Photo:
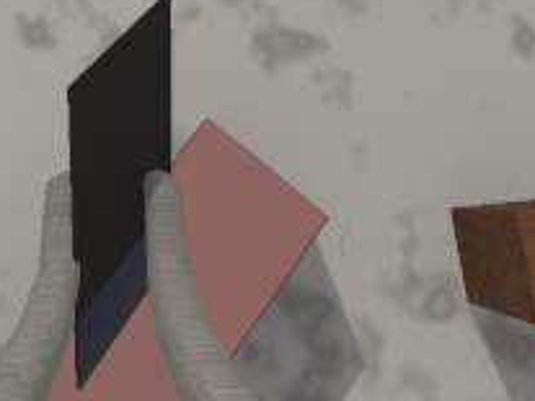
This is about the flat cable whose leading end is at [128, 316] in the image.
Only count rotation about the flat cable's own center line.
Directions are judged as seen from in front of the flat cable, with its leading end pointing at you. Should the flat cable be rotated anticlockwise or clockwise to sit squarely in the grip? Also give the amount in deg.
27 degrees clockwise
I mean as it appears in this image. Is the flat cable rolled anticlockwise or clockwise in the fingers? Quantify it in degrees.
27 degrees clockwise
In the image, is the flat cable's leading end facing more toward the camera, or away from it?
away
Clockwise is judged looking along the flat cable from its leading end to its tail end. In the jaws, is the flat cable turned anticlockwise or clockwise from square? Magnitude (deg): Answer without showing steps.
27 degrees anticlockwise
